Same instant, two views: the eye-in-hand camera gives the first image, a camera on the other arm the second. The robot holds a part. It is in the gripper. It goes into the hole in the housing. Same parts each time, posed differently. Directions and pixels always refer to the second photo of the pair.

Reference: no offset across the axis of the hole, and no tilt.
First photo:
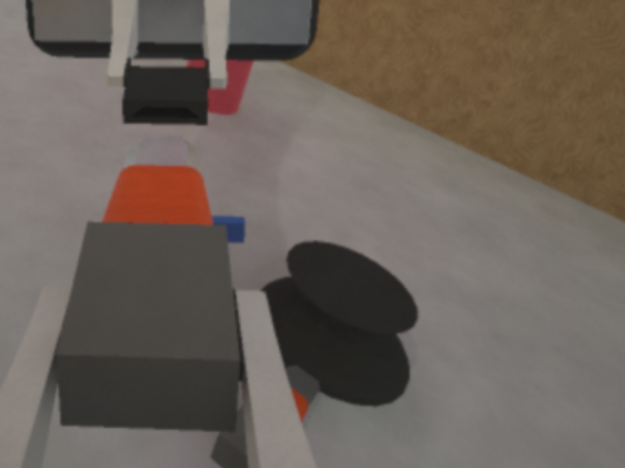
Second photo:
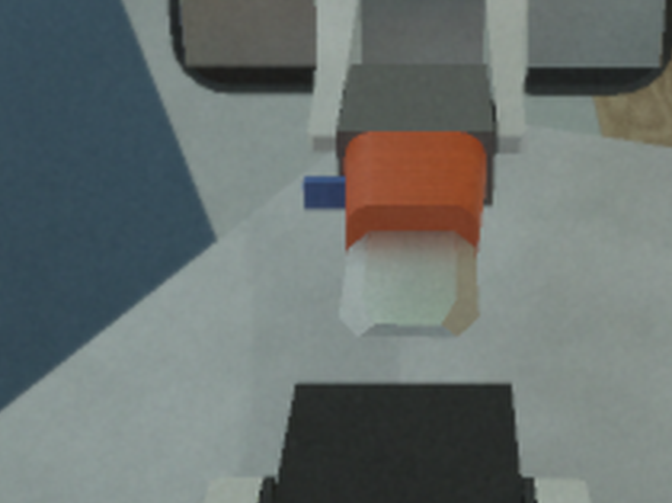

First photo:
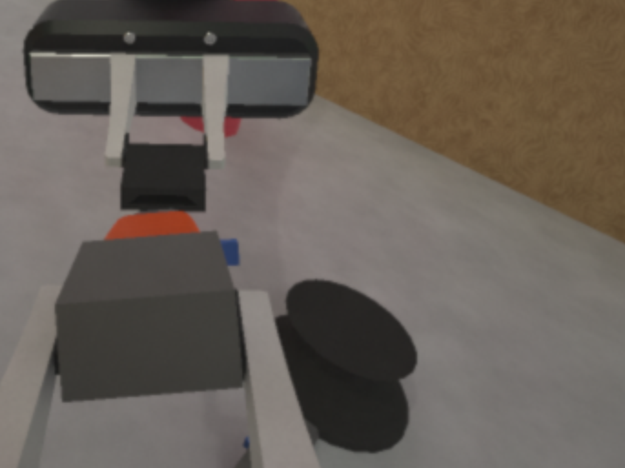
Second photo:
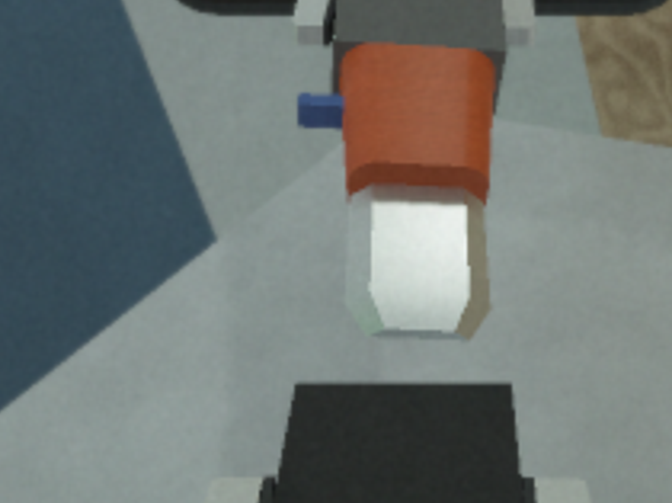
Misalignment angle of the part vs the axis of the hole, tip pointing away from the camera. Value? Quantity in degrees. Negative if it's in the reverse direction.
22

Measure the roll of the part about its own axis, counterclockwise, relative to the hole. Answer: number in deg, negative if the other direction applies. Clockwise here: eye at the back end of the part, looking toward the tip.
5
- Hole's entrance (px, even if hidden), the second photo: [404, 411]
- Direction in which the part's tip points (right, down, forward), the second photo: [0.02, 0.64, -0.77]

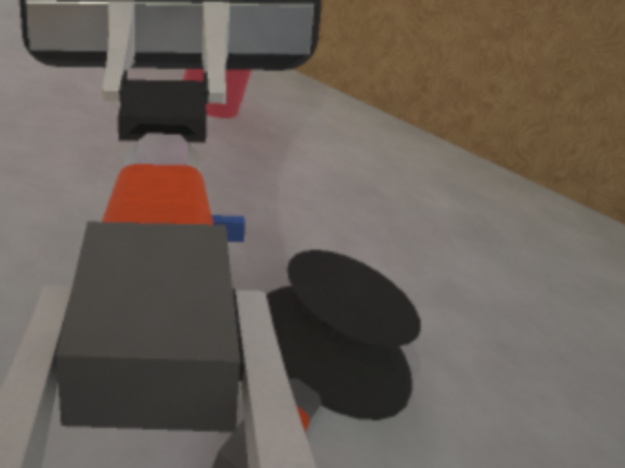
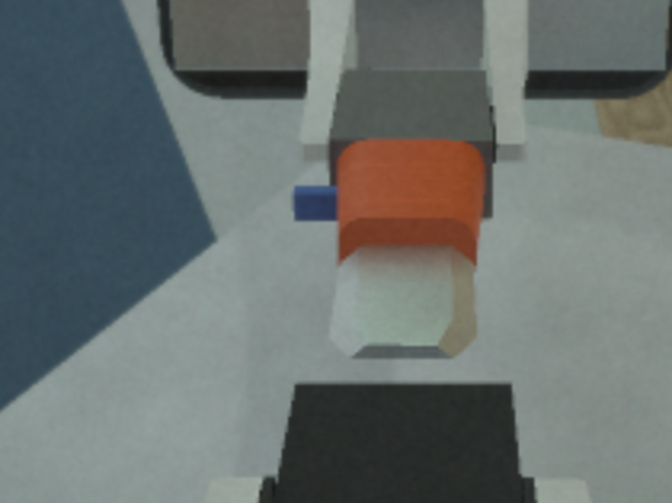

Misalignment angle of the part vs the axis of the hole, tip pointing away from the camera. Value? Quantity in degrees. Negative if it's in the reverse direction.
0

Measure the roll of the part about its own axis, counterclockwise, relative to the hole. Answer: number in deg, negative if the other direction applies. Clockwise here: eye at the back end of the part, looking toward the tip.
0
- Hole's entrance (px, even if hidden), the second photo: [404, 411]
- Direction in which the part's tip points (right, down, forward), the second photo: [0.00, 0.31, -0.95]

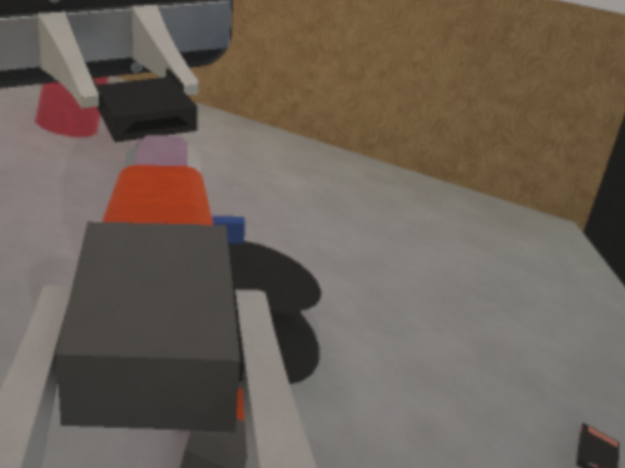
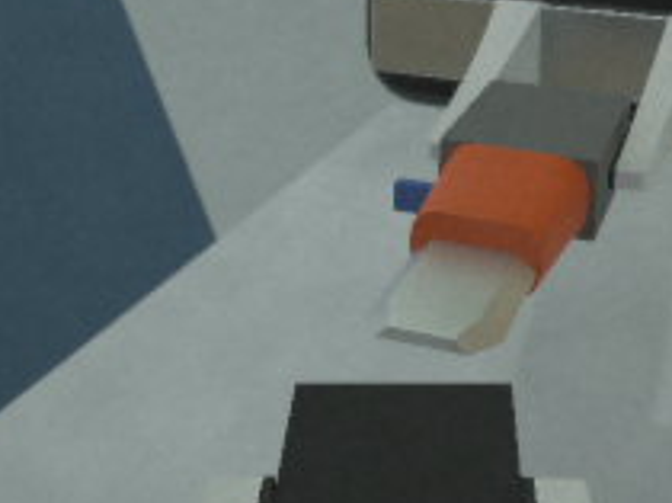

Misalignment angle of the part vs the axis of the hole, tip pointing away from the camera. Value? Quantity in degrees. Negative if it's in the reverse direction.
-2

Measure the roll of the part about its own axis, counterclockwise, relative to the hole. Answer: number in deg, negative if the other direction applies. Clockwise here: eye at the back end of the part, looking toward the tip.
0
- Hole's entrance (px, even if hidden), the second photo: [404, 411]
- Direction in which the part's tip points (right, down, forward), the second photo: [-0.33, 0.26, -0.91]
